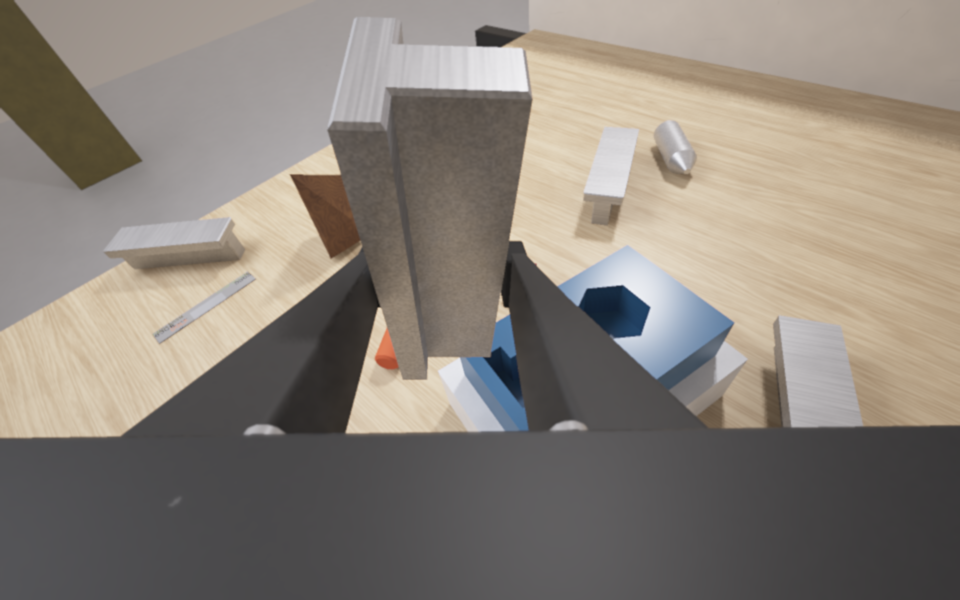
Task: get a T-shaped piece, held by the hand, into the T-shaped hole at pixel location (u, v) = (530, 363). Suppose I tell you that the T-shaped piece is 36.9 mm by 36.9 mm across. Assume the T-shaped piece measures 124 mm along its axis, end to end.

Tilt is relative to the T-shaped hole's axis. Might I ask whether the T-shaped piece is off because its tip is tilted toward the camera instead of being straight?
No

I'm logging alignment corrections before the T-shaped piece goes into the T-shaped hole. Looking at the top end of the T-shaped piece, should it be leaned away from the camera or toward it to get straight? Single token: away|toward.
away

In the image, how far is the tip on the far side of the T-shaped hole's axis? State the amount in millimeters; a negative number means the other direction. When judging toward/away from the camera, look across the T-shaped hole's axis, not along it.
-17

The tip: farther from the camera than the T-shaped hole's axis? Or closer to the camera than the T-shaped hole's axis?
Closer

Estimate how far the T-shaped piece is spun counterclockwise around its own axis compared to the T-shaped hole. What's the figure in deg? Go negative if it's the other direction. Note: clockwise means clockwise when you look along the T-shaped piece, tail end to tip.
-31

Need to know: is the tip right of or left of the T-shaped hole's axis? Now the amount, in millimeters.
39 mm left

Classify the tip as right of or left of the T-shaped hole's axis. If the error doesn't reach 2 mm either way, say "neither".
Left

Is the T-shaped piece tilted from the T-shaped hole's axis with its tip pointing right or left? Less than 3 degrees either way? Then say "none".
Left
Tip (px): (447, 341)
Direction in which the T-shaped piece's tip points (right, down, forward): [-0.05, 0.52, 0.86]
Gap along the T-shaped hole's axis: 57 mm
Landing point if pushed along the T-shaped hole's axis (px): (465, 400)
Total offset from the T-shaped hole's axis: 42 mm
